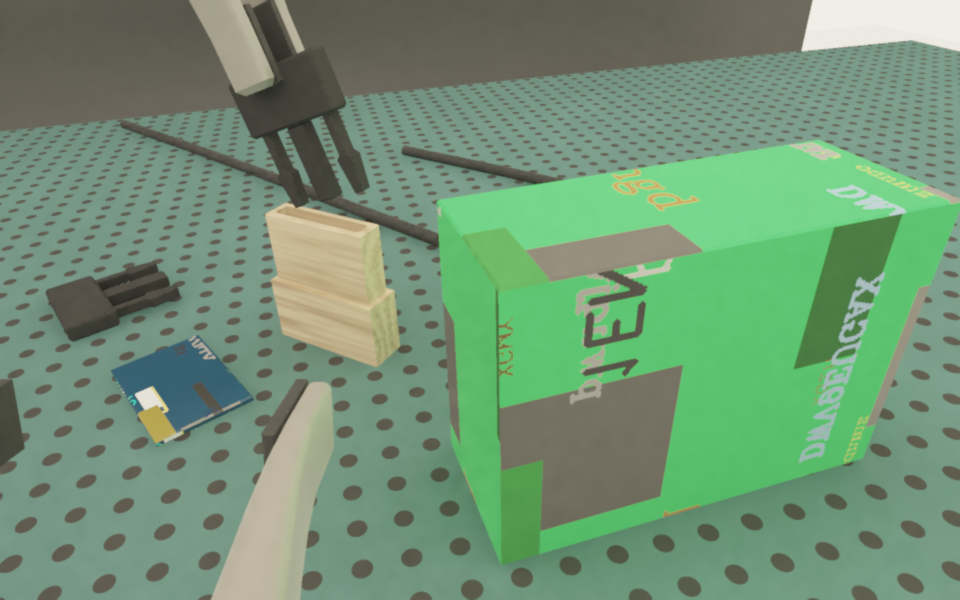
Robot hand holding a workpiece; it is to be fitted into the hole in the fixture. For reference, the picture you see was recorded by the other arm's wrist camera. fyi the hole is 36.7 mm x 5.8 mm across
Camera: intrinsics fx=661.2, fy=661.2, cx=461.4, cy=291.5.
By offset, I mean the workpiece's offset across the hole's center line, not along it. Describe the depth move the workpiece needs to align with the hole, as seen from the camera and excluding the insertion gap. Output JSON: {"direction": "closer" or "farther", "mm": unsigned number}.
{"direction": "farther", "mm": 4.3}
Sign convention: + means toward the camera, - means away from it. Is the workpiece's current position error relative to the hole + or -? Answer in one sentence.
The error is +.
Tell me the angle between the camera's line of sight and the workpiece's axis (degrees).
81.5
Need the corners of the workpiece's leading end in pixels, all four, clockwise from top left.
x=294, y=208, x=303, y=203, x=370, y=186, x=362, y=191
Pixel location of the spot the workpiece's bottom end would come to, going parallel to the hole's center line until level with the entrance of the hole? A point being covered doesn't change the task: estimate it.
x=335, y=222
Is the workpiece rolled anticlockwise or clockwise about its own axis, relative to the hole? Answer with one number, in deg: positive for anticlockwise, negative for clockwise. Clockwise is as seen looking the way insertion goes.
2.1
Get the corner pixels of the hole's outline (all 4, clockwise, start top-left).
x=274, y=212, x=286, y=205, x=368, y=225, x=357, y=232
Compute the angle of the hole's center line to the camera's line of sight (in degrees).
65.7
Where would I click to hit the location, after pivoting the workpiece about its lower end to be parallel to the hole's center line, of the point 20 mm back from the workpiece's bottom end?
x=322, y=139
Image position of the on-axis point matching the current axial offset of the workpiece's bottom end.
x=316, y=194
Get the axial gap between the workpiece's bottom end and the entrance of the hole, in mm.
8.8
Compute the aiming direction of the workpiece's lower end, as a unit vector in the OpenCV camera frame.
[0.34, 0.88, 0.34]
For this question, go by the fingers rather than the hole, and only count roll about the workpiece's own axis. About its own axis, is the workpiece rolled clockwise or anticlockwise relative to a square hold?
Clockwise
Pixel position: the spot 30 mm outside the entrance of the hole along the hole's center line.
x=306, y=132
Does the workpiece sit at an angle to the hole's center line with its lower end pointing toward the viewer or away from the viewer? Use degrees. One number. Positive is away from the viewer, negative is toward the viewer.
-14.1
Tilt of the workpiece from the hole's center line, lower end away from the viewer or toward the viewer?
Toward
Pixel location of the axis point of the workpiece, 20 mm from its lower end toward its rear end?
x=305, y=140
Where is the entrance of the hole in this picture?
x=320, y=218
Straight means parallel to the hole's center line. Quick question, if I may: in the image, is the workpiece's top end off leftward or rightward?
It is off 15.0° leftward.
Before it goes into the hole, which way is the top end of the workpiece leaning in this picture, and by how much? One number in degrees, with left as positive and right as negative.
15.0°
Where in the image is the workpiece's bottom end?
x=331, y=197
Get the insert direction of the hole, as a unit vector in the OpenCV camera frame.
[0.04, 0.85, 0.53]
